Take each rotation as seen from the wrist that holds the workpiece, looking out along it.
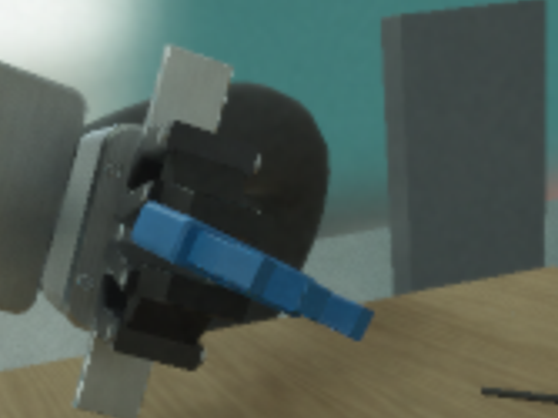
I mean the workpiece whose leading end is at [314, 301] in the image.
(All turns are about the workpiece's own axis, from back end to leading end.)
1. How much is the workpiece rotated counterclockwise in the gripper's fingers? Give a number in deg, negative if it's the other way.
7.4
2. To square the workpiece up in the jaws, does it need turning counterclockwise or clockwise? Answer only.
Clockwise
